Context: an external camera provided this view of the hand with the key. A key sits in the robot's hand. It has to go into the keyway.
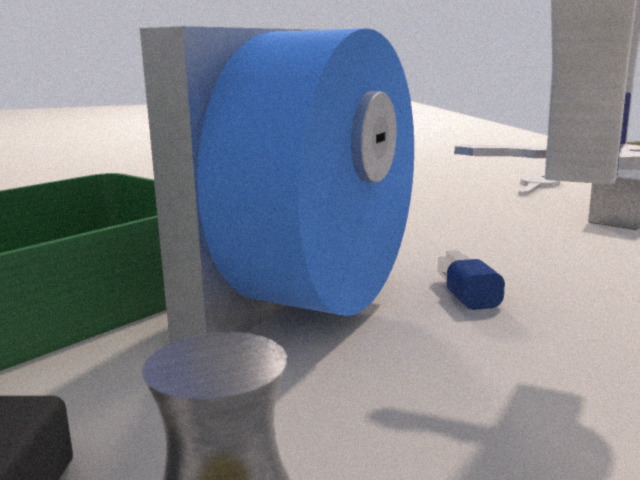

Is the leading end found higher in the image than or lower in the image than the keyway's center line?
Lower

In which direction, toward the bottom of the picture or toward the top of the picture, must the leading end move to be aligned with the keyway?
Up

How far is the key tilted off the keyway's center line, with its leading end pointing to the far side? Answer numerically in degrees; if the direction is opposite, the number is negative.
-6

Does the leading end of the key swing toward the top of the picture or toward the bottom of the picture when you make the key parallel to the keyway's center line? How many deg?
Up, 1°

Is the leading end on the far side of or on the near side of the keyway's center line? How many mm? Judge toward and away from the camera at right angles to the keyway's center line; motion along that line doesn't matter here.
Far side, 0.4 mm

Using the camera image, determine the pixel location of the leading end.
[454, 149]

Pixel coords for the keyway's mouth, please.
[380, 137]

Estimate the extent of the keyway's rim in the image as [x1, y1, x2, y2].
[375, 131, 385, 143]

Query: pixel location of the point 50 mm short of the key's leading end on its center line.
[637, 156]

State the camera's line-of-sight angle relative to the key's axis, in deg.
80°

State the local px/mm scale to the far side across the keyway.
1.2

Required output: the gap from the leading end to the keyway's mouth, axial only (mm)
24.2 mm
